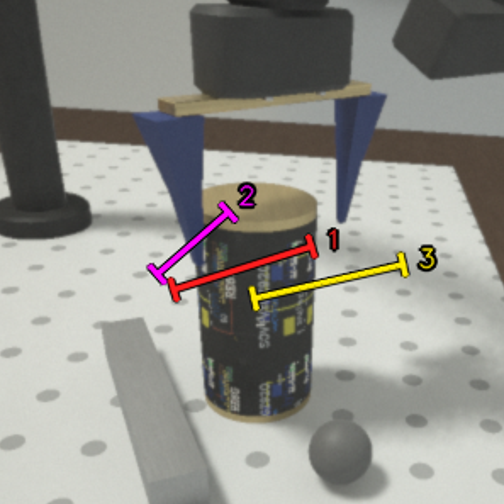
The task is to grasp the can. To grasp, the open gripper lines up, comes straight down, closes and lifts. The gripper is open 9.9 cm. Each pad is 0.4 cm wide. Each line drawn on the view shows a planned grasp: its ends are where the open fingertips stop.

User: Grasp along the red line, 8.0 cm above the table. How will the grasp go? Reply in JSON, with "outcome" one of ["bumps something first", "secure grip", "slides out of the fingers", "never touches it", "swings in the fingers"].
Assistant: {"outcome": "secure grip"}
